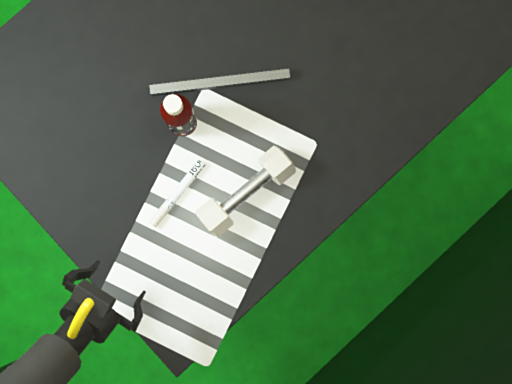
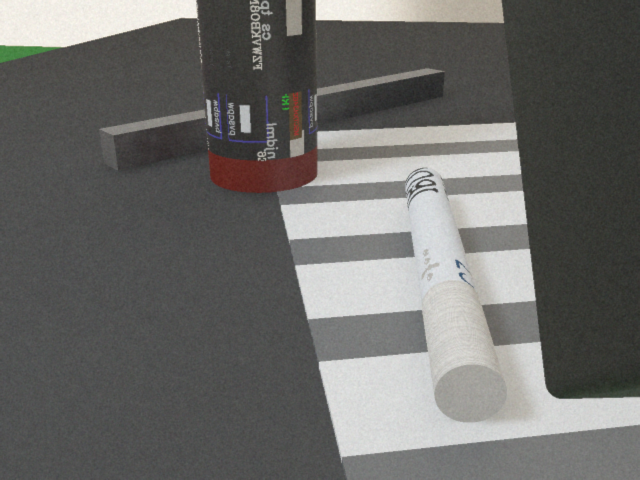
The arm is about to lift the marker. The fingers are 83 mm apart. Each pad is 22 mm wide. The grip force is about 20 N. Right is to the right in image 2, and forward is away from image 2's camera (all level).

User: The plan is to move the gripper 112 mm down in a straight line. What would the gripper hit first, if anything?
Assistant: The table
